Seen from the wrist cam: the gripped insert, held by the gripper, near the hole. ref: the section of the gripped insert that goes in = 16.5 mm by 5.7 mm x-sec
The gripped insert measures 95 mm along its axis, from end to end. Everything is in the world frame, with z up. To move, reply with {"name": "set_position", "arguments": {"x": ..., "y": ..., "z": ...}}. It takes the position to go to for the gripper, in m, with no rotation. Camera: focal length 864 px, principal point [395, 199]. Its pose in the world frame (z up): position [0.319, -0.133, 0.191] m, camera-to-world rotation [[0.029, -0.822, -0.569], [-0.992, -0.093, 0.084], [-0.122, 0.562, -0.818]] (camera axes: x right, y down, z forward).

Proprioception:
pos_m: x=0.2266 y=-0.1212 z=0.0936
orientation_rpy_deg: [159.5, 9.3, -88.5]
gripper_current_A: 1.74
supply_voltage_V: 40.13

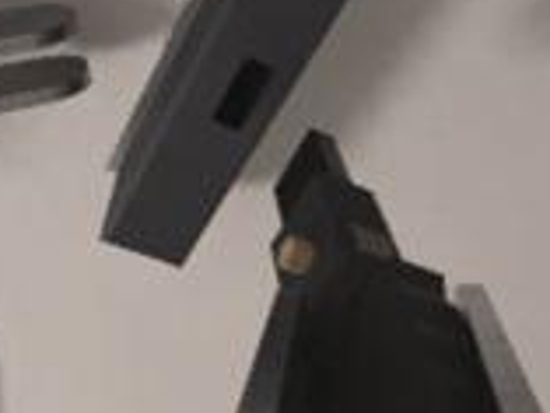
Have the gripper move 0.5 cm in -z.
{"name": "set_position", "arguments": {"x": 0.2266, "y": -0.1212, "z": 0.0886}}
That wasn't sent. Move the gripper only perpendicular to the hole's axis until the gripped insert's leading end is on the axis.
{"name": "set_position", "arguments": {"x": 0.2377, "y": -0.1100, "z": 0.0971}}
